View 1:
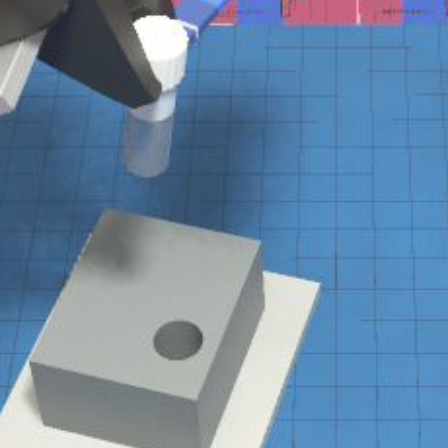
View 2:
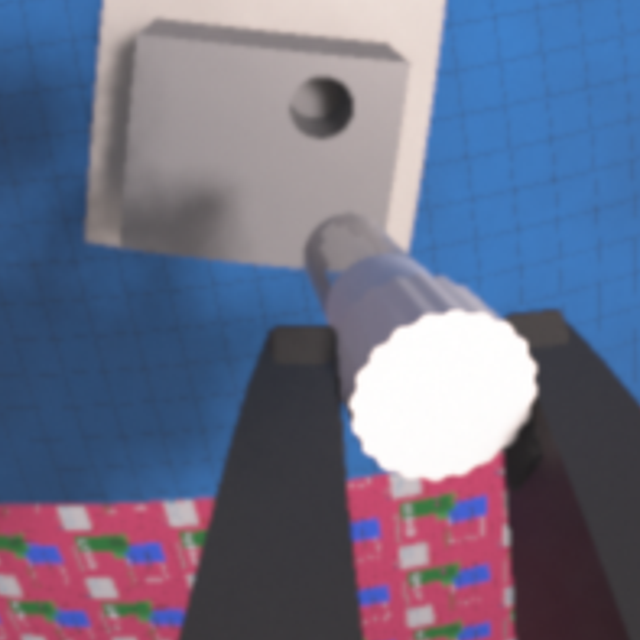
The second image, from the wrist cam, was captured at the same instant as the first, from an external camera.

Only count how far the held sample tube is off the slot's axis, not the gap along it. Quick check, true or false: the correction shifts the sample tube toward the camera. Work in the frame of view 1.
True
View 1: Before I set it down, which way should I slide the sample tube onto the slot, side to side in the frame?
Right
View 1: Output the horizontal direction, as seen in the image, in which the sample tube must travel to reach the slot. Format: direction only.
right
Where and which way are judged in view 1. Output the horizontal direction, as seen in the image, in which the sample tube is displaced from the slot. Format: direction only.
left
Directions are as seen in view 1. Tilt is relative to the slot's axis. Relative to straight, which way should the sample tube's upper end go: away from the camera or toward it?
Its upper end should go away from the camera.
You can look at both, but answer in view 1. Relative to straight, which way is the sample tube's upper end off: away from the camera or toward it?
Its upper end is off toward the camera.
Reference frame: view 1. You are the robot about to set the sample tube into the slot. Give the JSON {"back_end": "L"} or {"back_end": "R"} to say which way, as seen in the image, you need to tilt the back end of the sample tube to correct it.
{"back_end": "L"}
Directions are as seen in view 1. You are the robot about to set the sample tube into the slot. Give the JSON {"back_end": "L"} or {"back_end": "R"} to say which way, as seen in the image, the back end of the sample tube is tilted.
{"back_end": "R"}
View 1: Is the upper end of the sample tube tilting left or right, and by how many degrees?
Right, 8 degrees
